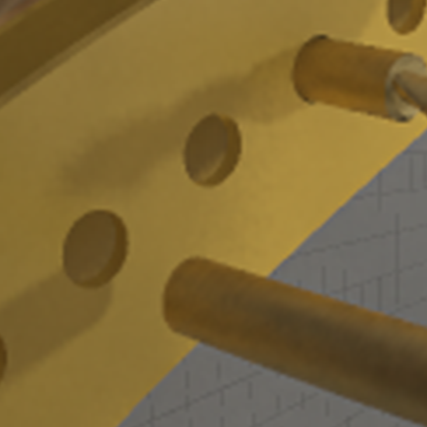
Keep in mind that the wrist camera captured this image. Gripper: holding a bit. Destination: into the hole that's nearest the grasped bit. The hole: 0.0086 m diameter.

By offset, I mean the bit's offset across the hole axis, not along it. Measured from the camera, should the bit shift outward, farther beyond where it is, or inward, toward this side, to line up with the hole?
Inward
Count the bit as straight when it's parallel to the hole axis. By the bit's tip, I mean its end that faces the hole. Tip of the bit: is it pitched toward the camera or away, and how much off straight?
Toward, 4°
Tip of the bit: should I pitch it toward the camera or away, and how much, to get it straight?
Away, 4°
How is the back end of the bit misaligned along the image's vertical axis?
Tilted up
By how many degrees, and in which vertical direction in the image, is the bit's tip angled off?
4° down
